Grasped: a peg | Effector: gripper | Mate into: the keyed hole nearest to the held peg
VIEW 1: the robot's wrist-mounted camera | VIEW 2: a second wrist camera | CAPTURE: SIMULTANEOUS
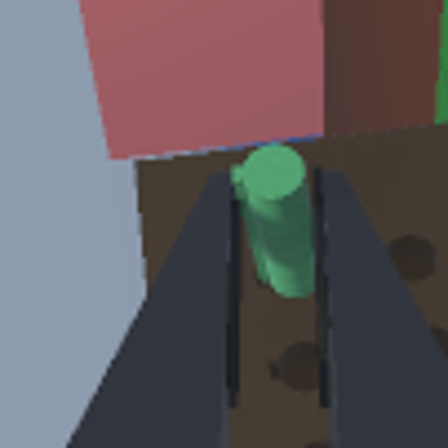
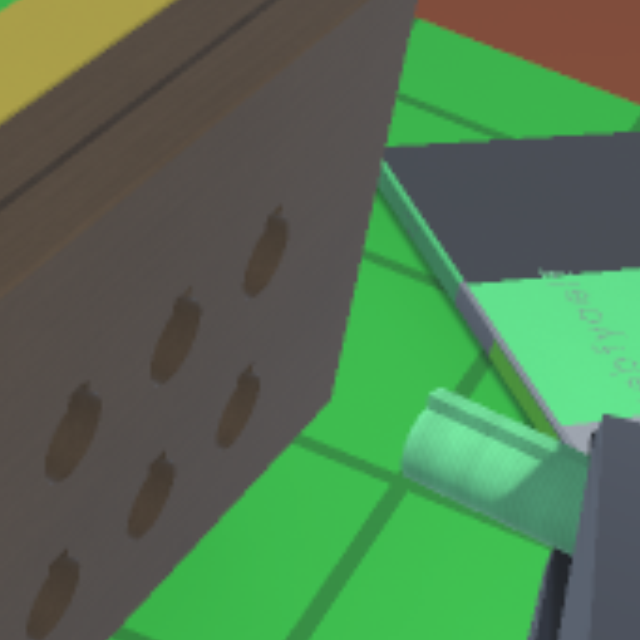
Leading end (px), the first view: (296, 273)
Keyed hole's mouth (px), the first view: (305, 366)
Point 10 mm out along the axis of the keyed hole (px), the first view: (304, 333)
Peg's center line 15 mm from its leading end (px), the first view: (285, 224)
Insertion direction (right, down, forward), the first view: [0.04, 0.57, 0.82]
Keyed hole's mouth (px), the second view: (175, 341)
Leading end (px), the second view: (424, 438)
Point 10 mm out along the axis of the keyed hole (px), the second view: (274, 388)
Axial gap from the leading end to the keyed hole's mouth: 24.0 mm
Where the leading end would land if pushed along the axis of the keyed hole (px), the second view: (185, 327)
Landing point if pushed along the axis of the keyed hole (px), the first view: (299, 358)
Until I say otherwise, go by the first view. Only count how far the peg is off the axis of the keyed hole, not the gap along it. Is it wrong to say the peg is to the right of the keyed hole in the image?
Yes
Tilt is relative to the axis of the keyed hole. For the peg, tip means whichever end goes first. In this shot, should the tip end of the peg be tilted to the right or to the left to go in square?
It should be tilted to the left.
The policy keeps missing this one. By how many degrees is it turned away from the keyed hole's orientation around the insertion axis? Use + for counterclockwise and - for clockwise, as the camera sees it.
-7.1°
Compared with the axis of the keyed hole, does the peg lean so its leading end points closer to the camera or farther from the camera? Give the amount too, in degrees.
7.0° farther
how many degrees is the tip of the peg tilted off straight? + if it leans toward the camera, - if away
-7.0°
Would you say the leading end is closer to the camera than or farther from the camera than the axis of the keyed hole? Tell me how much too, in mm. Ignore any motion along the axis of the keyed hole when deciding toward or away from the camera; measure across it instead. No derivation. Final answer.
1.5 mm farther
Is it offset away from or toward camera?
Away
